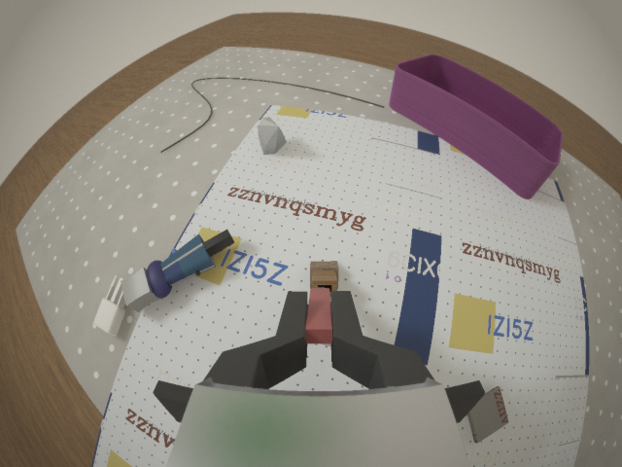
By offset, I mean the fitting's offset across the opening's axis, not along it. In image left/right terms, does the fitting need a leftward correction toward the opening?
No
